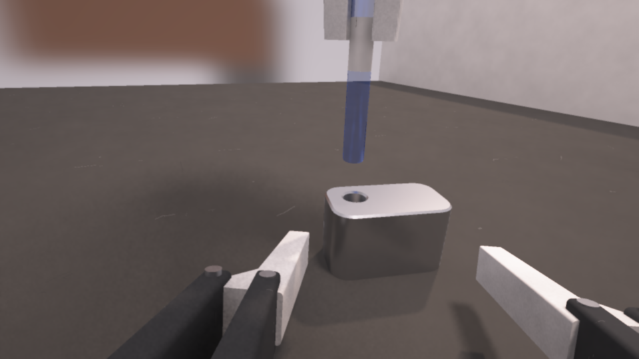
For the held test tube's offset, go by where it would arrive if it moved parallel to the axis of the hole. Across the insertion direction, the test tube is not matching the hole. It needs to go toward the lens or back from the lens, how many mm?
Back from the lens, 12 mm.

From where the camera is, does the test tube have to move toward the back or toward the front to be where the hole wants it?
back

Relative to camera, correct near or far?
Far

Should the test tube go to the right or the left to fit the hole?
It should go to the right.
